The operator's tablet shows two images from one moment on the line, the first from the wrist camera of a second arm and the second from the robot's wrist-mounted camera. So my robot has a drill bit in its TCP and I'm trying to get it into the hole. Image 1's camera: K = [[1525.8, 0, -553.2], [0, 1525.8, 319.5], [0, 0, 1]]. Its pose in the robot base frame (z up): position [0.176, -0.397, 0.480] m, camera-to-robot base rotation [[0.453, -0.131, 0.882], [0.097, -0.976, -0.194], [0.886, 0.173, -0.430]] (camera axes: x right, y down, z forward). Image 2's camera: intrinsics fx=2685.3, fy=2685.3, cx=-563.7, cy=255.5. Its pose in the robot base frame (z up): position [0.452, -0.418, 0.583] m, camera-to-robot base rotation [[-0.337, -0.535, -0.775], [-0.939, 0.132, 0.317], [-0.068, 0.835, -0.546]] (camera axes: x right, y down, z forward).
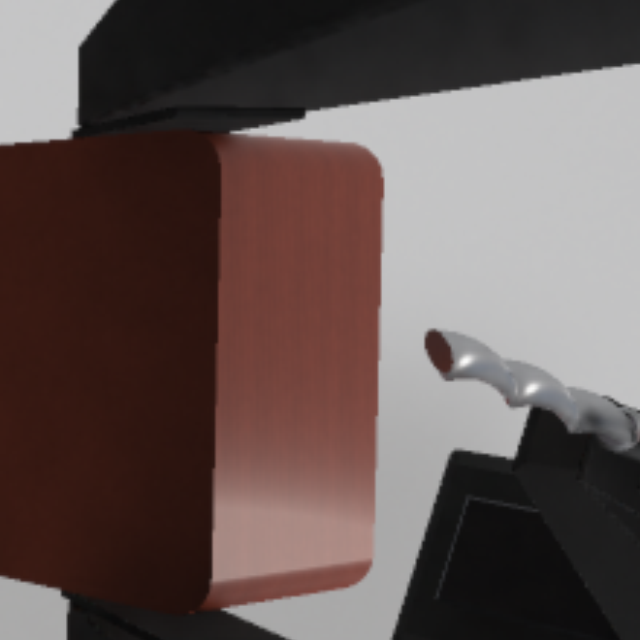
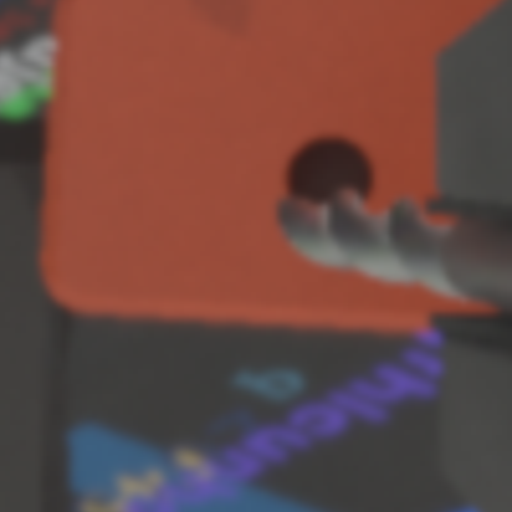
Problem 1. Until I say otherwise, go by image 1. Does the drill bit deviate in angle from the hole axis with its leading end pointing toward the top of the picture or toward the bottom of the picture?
Up
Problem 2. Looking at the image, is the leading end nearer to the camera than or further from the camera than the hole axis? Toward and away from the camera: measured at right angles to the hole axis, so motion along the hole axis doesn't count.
Nearer
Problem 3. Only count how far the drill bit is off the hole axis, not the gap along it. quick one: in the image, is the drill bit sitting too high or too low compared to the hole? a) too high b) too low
a
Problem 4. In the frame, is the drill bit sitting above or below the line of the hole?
Above
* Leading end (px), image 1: [438, 350]
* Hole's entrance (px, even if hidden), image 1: [267, 366]
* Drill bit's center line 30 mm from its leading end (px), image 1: [620, 429]
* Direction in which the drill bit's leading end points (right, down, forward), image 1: [-0.85, -0.25, -0.46]
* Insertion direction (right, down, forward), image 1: [-0.87, 0.01, -0.49]
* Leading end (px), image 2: [307, 221]
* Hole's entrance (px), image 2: [329, 177]
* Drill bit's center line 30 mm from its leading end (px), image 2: [491, 256]
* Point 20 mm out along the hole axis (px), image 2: [328, 177]
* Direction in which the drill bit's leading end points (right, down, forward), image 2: [0.06, -0.06, 1.00]
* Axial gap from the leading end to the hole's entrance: 19.4 mm
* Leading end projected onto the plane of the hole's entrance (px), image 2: [310, 216]
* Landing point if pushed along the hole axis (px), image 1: [297, 356]
